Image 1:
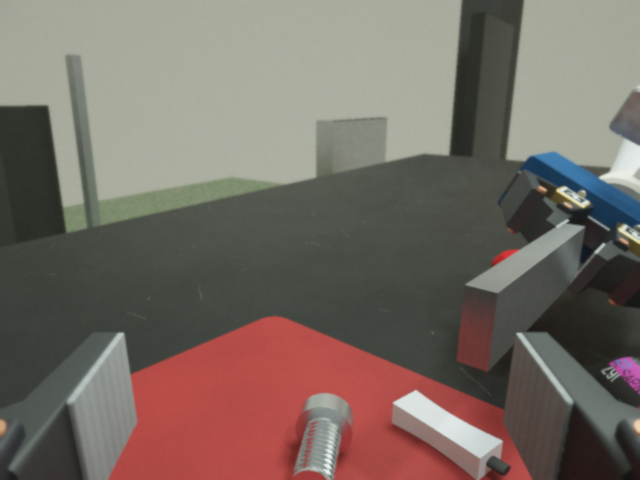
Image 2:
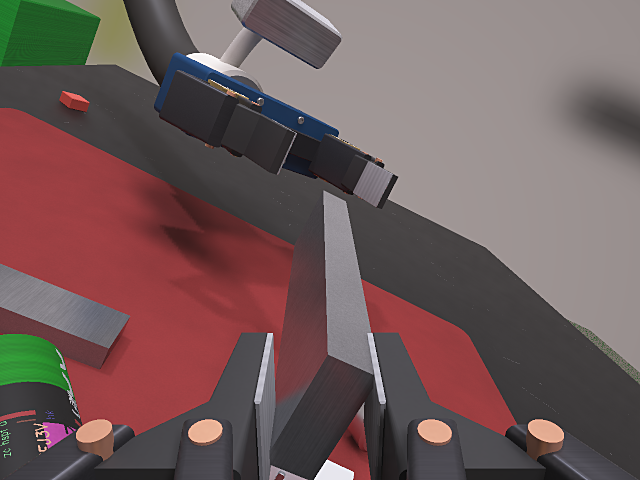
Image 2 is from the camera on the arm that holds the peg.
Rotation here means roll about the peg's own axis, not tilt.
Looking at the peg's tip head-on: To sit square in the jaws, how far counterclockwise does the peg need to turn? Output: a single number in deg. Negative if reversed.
-27
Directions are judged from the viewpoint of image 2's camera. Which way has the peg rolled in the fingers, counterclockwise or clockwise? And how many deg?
27 degrees clockwise
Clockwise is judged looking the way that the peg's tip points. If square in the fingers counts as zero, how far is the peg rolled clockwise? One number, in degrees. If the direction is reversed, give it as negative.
27
